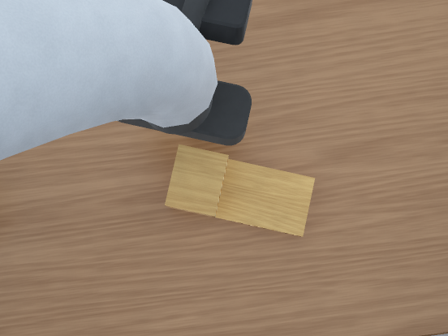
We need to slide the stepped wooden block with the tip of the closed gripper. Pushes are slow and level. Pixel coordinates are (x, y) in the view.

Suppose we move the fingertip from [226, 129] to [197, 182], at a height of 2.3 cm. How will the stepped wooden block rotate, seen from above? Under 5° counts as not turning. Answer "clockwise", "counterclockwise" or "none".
counterclockwise
